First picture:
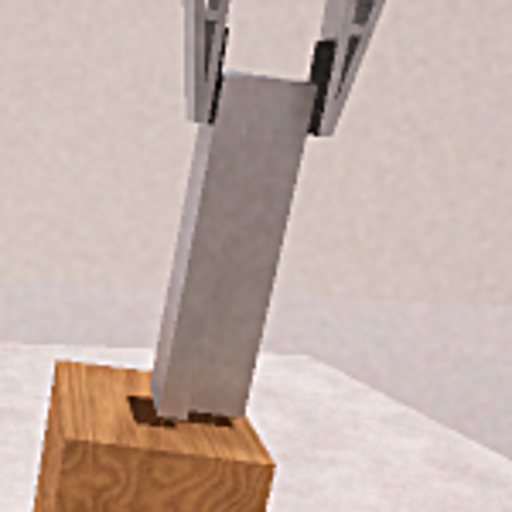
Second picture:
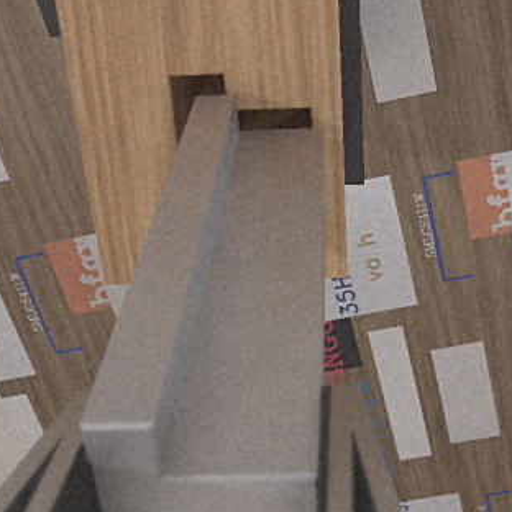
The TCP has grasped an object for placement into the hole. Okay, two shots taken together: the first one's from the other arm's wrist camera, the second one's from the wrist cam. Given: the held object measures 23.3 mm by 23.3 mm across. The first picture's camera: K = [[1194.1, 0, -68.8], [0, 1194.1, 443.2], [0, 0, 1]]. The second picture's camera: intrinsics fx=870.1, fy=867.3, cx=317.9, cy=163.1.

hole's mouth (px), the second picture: (244, 138)
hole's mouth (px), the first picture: (180, 414)
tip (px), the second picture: (263, 149)
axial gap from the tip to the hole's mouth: 2.6 mm
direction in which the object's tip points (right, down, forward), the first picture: [-0.11, 0.92, 0.37]
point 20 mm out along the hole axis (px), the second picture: (233, 184)
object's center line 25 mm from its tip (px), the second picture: (253, 216)
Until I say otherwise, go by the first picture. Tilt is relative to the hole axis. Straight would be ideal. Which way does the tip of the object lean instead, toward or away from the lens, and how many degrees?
Away from the lens, 2°
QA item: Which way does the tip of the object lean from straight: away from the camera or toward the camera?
The tip leans 2° away from the camera.
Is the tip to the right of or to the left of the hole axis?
right
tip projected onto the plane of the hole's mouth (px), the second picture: (264, 143)
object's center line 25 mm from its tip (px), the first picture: (215, 317)
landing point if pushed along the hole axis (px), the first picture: (195, 417)
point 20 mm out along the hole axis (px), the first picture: (194, 342)
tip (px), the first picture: (197, 408)
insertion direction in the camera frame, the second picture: [0.01, -0.42, 0.91]
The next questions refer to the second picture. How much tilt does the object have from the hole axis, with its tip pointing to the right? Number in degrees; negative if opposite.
-1
